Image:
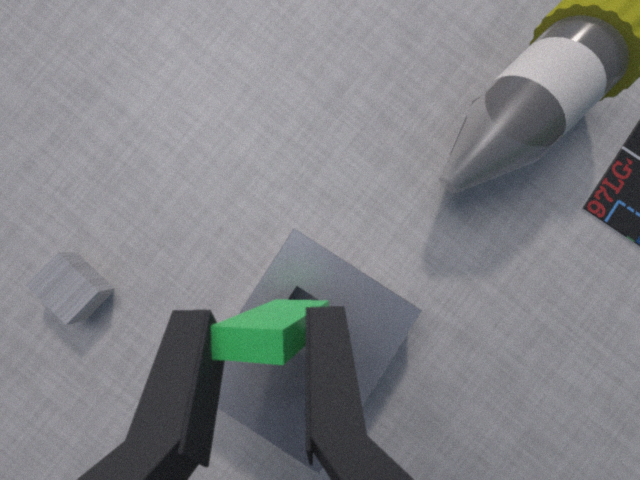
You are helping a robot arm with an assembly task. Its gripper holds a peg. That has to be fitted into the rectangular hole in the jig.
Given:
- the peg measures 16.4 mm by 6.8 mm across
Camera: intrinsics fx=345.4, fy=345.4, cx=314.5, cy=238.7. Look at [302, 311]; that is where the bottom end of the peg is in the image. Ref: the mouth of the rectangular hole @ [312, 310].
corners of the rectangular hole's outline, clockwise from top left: [296, 285], [341, 314], [328, 335], [283, 305]
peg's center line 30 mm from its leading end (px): [252, 340]
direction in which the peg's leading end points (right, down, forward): [0.31, 0.00, 0.95]

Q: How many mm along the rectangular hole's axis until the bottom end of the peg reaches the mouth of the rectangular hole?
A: Hard to tell from nearly end-on: probably 7 to 19 mm. A side view would settle it.
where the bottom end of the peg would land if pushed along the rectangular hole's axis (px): [302, 304]

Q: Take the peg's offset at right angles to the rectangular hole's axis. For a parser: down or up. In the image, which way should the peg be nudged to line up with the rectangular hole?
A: down

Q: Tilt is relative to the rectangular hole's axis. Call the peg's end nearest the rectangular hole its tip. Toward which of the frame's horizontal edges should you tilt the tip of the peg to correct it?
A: Toward the bottom edge

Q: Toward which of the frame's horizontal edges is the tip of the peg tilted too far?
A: Toward the top edge

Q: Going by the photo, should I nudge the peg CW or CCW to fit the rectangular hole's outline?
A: Nudge it 34° CW.

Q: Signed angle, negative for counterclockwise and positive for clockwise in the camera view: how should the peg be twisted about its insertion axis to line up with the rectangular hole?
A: 34°
